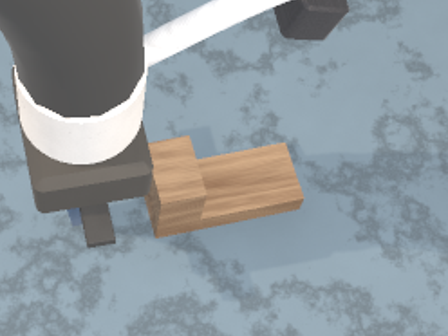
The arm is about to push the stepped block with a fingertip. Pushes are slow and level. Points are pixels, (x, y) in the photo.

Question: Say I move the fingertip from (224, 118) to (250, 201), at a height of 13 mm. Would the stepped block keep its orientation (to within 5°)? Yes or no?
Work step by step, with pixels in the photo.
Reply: In the photo, it goes mostly down.
The center of mass is at (203, 187).
The push's line passes right of the center of mass.
Pushing down, right of the center of mass, turns it clockwise.
Answer: No
